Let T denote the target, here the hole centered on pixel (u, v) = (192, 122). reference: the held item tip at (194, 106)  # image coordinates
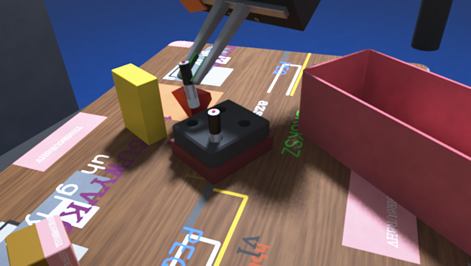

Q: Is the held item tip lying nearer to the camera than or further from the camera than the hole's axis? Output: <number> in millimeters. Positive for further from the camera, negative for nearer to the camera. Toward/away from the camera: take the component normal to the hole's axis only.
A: 12.2
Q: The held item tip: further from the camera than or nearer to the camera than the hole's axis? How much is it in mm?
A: further, 12.2 mm
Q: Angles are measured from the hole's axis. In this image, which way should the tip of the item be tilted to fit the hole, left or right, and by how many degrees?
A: Left, 7 degrees
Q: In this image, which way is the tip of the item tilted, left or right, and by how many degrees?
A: Right, 7 degrees
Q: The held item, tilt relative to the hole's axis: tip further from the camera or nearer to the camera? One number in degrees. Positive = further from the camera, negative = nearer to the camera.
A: -6
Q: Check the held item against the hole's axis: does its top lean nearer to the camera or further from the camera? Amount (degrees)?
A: further, 6°
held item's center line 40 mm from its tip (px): (184, 66)
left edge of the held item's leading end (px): (189, 107)
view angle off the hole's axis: 57°
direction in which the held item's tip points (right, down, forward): [0.17, 0.86, 0.48]
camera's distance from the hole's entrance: 34.3 cm
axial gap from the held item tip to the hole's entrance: 10.8 mm
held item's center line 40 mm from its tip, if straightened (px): (190, 67)
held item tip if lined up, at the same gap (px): (191, 113)
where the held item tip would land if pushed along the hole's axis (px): (195, 115)
